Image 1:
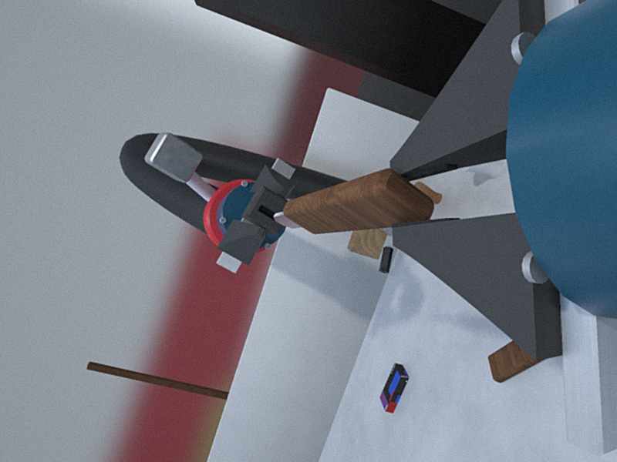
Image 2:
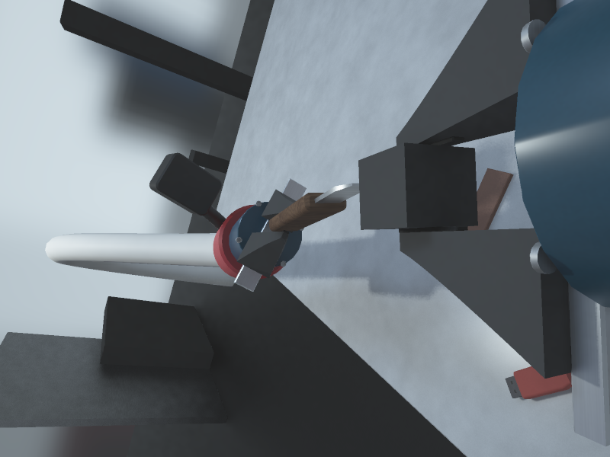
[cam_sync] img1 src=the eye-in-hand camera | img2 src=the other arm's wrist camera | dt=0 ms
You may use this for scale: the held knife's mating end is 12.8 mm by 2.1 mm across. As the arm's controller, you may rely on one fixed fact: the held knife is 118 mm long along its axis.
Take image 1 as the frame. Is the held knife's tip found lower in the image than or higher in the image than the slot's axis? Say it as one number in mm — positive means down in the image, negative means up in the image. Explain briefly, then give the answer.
Tip at [279, 222], slot at [269, 213]
Gap along the axis ≈ 26.3 mm
Pushed straight in, it lands at [270, 222]
Its miss has a component of 9.3 px down in the image
Scale that way ≈ 1.57 px/mm
Offset = 9.3 / 1.57 = 5.9 mm
So: 5.9
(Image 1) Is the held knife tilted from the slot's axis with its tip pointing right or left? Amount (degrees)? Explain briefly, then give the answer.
Tip at [279, 222]
50 mm back along its center line: [315, 214]
If it were straight, that would be at [303, 220]
The difference has a component of 12.1 px right
At about 2.11 px/mm, that's 12.1 / 2.11 = 5.7 mm
Its rear end leans asin(5.7 / 50) = 7° that way, so its tip points left
So: 7 degrees left
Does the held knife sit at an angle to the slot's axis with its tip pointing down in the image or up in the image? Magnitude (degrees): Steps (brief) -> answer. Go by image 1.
Tip at [279, 222]
50 mm back along its center line: [315, 214]
If it were straight, that would be at [303, 220]
The difference has a component of 5.6 px up in the image
At about 2.21 px/mm, that's 5.6 / 2.21 = 2.5 mm
Its rear end leans asin(2.5 / 50) = 3° that way, so its tip points down in the image
So: 3 degrees down
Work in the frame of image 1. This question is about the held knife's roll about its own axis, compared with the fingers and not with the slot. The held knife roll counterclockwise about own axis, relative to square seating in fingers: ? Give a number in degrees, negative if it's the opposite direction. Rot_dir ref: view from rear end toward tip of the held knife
-31
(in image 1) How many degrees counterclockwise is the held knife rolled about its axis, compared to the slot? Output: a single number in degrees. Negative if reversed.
0
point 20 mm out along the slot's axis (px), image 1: [276, 212]
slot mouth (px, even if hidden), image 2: [388, 188]
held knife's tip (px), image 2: [357, 184]
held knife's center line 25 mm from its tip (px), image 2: [334, 197]
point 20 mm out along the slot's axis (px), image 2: [358, 195]
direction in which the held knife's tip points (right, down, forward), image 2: [0.30, -0.13, -0.95]
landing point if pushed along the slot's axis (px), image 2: [395, 173]
